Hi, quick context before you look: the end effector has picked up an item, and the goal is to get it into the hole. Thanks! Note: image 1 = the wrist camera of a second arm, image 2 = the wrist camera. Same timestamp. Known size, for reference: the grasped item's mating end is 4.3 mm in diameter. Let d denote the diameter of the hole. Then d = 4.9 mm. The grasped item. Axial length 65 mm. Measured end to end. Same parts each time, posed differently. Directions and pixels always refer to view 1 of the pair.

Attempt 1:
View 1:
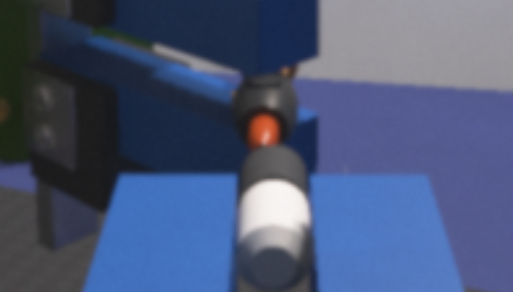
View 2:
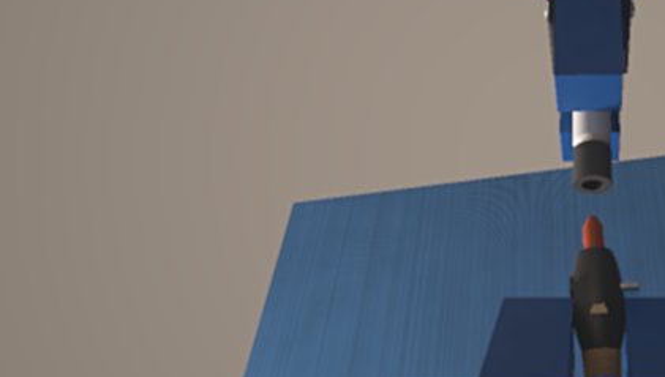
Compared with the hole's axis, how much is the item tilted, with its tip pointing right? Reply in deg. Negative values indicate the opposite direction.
-1

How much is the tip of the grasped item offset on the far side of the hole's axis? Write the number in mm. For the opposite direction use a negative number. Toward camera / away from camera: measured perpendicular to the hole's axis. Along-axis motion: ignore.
-0.1

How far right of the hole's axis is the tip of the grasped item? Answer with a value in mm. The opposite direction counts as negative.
-1.6
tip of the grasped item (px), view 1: [262, 148]

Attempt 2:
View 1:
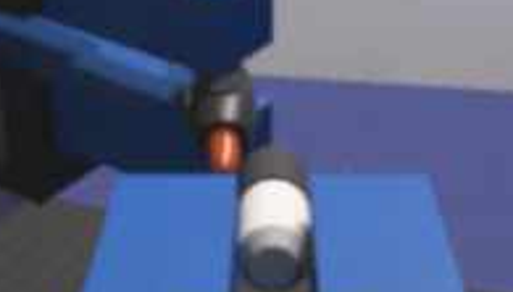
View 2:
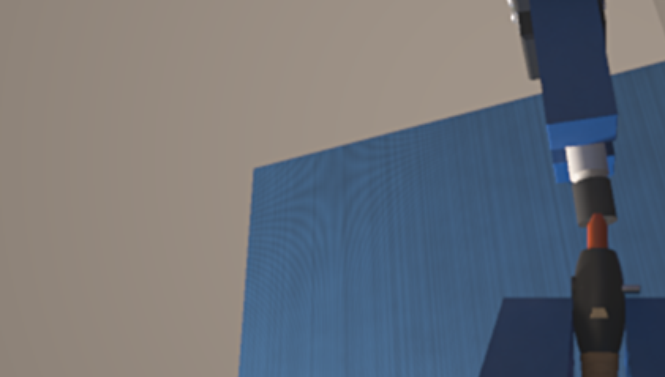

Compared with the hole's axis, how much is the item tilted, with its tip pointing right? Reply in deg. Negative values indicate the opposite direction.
4

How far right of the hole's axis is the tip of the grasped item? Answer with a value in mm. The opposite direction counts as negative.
-6.7
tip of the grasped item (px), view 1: [224, 174]
